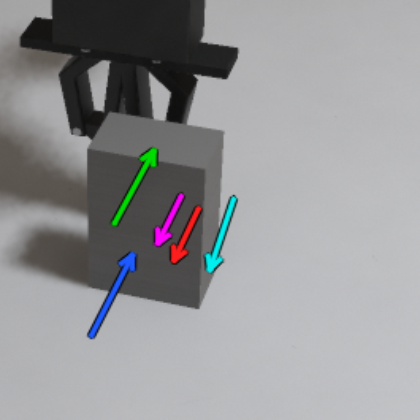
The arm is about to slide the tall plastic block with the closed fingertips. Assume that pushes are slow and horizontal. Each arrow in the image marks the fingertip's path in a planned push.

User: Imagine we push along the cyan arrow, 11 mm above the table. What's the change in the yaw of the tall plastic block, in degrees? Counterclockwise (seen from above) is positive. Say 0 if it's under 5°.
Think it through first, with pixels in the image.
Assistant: The push goes from [233, 198] to [210, 269].
In the image, it goes mostly down.
The center of mass is at [154, 211]. Projected to the push's height, it's at [153, 259].
The push's line passes right of the center of mass.
Pushing down, right of the center of mass, turns it clockwise.
Answer: -17
